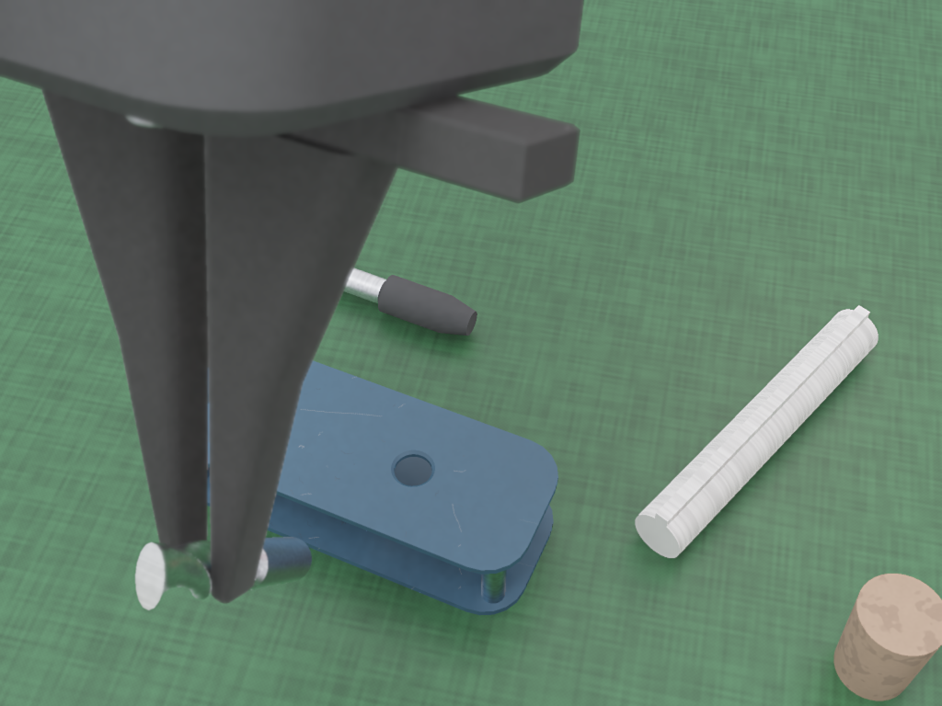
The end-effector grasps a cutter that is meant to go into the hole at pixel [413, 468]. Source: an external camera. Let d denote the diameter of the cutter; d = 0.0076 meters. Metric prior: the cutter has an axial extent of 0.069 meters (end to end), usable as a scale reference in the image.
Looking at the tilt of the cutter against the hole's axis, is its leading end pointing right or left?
right

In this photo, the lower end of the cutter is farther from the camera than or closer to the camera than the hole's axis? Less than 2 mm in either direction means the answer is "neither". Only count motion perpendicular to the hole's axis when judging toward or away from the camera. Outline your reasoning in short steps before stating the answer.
Leading end at [290, 559], hole at [413, 468]
Gap along the axis ≈ 25.9 mm
Pushed straight in, it lands at [305, 628]
Its miss has a component of 143.7 px closer to the camera
Scale that way ≈ 4.46 px/mm
Offset = 143.7 / 4.46 = 32.2 mm
Answer: closer

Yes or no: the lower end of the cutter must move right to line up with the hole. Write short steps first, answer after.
Leading end at [290, 559], hole at [413, 468]
Gap along the axis ≈ 25.9 mm
Pushed straight in, it lands at [305, 628]
Its miss has a component of 125.7 px left
Scale that way ≈ 5.15 px/mm
Offset = 125.7 / 5.15 = 24.4 mm
Answer: yes

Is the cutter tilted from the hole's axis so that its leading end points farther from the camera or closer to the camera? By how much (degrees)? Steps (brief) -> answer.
Leading end at [290, 559]
50 mm back along its center line: [200, 570]
If it were straight, that would be at [251, 378]
The difference has a component of 152.4 px closer to the camera
At about 6.2 px/mm, that's 152.4 / 6.2 = 24.6 mm
Its upper end leans asin(24.6 / 50) = 29° that way, so its leading end points farther from the camera
Answer: 29° farther

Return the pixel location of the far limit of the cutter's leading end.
[287, 541]

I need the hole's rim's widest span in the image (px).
38

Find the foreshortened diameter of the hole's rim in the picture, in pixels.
32

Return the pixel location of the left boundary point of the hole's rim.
[394, 470]

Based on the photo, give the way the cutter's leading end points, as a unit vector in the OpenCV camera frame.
[0.09, 0.14, 0.99]

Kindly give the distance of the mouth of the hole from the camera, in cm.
25.1 cm

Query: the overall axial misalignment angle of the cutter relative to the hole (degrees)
31
